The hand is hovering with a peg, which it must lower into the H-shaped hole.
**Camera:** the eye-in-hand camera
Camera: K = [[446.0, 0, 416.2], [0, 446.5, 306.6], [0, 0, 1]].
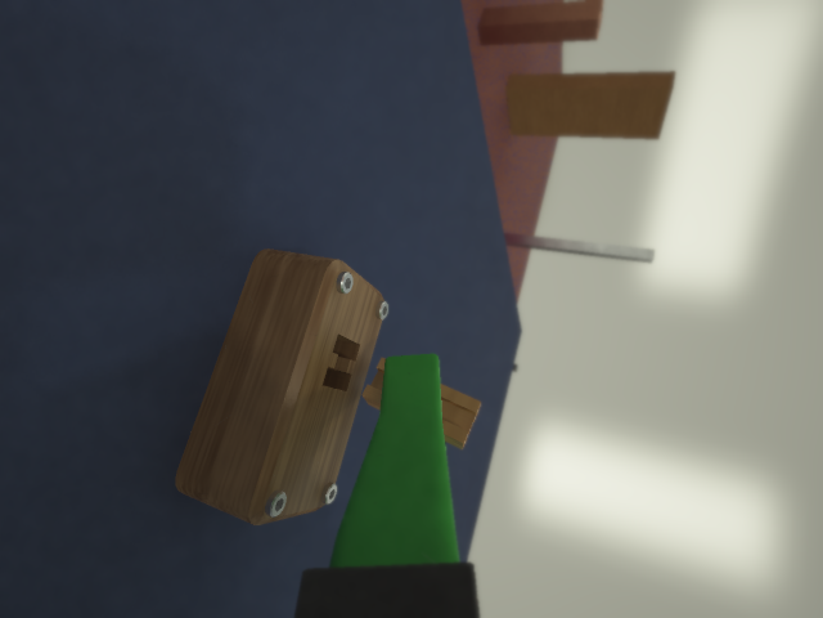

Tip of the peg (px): [375, 381]
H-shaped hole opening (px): [342, 363]
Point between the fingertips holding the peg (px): [416, 395]
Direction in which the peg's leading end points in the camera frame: [-0.90, -0.37, 0.23]
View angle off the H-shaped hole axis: 61°
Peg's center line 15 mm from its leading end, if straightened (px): [423, 394]
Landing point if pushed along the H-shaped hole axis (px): [361, 378]
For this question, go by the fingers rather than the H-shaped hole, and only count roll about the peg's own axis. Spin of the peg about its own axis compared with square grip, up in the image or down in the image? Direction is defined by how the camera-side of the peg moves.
Down
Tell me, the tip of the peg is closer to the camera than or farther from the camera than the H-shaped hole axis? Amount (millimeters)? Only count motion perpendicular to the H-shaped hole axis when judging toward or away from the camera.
13.1 mm farther
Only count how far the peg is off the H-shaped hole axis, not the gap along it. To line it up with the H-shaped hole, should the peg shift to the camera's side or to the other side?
the camera's side
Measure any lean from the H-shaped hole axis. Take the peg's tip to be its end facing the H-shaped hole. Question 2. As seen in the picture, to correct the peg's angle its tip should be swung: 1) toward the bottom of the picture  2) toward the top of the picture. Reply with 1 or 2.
1
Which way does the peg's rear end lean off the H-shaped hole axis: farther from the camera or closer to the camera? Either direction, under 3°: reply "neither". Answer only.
Farther
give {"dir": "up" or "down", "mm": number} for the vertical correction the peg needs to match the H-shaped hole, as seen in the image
{"dir": "up", "mm": 2.4}
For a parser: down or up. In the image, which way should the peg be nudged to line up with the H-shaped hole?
up
